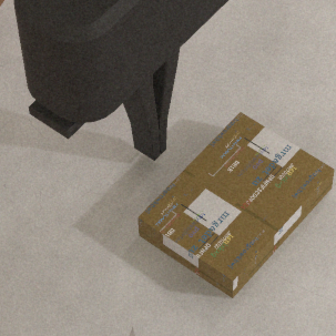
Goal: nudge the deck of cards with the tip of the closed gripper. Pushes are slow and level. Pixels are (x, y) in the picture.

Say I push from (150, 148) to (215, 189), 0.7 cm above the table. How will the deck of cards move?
It slides along with almost no turn.
